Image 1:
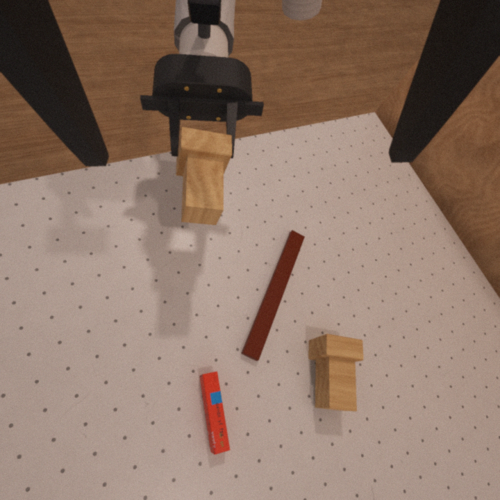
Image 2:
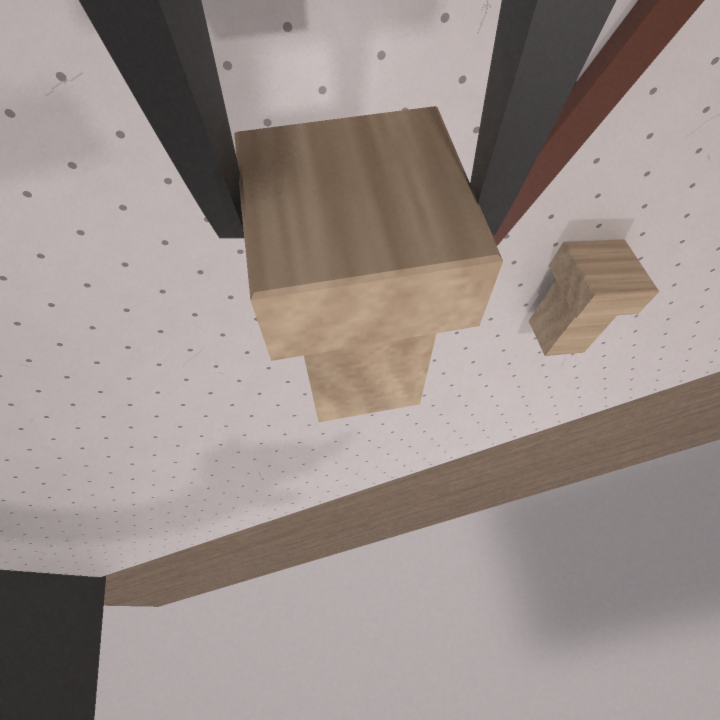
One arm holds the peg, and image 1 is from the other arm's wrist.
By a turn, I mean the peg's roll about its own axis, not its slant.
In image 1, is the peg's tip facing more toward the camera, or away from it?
Toward
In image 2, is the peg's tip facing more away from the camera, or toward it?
Away
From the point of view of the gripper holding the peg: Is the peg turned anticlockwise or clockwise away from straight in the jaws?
Anticlockwise
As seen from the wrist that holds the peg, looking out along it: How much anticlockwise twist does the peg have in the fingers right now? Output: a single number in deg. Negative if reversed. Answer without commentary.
11
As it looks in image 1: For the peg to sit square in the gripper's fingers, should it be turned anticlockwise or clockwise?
Anticlockwise
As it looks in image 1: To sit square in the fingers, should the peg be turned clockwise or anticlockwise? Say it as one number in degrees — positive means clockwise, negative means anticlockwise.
-11
